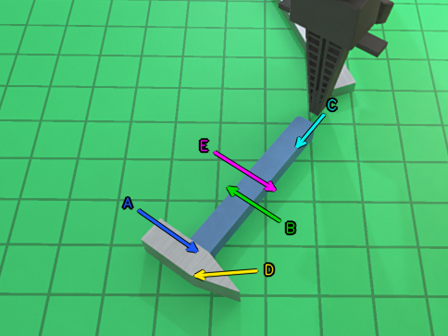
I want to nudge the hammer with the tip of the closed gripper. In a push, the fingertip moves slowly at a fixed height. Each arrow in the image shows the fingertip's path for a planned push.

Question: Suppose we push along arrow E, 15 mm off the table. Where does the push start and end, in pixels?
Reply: From [215, 152] to [274, 189]

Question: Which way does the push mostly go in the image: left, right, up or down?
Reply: right

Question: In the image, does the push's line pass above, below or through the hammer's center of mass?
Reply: Above it

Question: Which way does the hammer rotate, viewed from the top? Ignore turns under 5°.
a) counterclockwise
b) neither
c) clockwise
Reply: c
